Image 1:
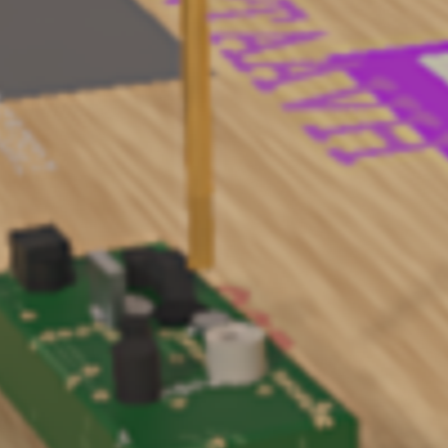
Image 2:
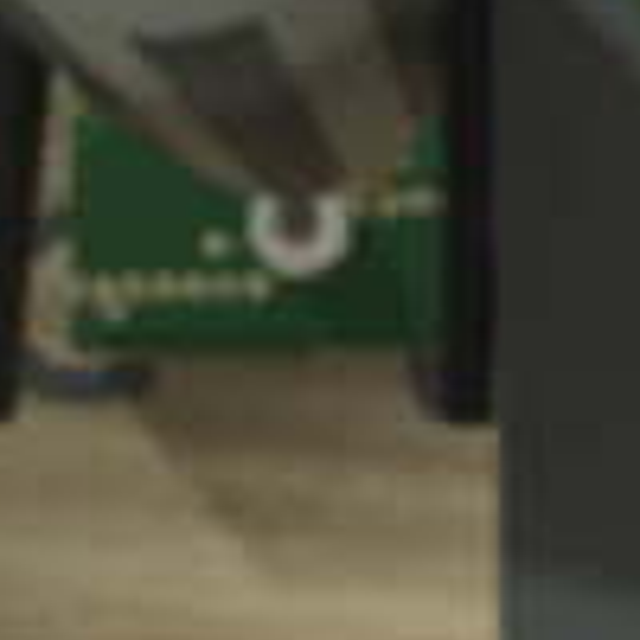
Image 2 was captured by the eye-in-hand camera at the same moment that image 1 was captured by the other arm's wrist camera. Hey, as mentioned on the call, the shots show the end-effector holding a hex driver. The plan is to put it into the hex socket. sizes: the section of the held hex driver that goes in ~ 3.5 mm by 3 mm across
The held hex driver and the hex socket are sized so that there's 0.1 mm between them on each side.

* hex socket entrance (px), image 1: [234, 334]
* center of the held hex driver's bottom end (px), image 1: [202, 267]
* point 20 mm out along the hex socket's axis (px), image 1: [225, 182]
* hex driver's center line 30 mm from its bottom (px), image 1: [194, 32]
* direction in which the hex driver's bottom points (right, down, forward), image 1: [-0.05, 0.88, 0.48]
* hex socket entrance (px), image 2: [297, 222]
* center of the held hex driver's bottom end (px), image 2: [368, 187]
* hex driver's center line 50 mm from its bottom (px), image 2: [328, 112]
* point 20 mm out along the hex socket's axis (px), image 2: [285, 193]
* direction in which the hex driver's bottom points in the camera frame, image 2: [0.02, 0.12, 0.99]
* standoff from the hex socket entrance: 7.4 mm
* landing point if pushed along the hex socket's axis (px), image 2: [370, 198]
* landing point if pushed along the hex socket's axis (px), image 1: [205, 321]

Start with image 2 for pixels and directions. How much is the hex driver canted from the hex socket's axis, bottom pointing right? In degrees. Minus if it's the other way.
1

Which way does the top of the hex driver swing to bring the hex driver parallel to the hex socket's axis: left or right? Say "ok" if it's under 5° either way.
ok

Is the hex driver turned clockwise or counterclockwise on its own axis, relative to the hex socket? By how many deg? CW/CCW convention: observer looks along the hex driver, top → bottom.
Unclear from this view: probably between 22° clockwise and 11° counterclockwise. A closer look or another angle would help.

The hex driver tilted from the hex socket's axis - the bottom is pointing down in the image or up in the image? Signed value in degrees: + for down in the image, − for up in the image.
-1

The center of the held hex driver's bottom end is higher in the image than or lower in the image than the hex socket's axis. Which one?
higher
